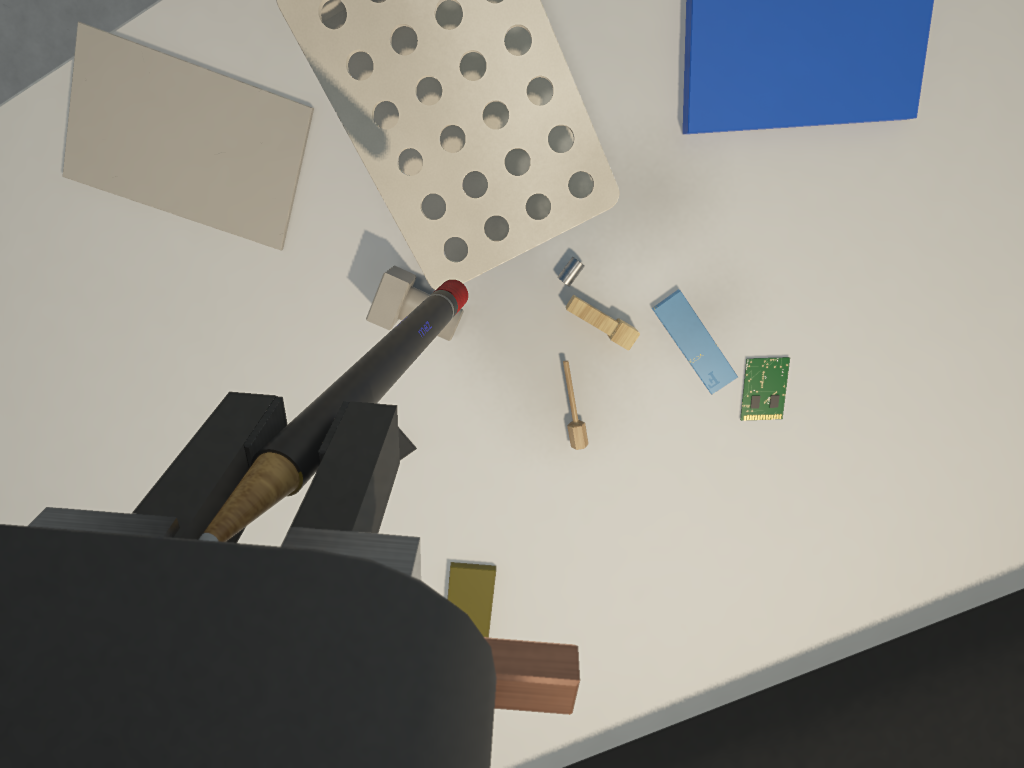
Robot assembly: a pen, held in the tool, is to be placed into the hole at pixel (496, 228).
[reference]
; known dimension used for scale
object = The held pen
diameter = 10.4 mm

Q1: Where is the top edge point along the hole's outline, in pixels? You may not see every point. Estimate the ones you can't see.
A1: [496, 215]

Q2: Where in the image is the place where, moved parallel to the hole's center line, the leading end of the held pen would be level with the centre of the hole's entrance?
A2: [465, 269]

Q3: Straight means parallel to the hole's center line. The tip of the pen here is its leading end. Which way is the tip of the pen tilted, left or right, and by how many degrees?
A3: Right, 12.8 degrees

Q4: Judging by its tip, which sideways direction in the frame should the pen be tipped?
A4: Left

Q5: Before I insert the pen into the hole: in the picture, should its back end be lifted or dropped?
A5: Lifted

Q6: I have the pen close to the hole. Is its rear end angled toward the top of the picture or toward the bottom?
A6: Bottom

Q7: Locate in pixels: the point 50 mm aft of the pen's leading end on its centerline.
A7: [400, 347]

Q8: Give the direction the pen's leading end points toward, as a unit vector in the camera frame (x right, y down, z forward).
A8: [0.21, -0.43, 0.88]

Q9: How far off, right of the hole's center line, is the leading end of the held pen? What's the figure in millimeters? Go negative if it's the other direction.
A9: -13.9

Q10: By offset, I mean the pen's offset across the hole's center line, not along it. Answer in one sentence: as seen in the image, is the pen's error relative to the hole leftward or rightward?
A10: Its error is leftward.

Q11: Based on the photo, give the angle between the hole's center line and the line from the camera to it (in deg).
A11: 4.2°

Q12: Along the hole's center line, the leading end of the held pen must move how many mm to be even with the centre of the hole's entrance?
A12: Can't tell exactly from nearly end-on: roughly 41 to 68 mm. A look from the side would help.

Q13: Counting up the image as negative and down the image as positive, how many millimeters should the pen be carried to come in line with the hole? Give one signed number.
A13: -17.5 mm

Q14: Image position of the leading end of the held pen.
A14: [454, 293]

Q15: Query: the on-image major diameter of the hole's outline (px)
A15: 26 px

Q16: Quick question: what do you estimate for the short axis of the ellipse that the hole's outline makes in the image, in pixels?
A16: 25 px
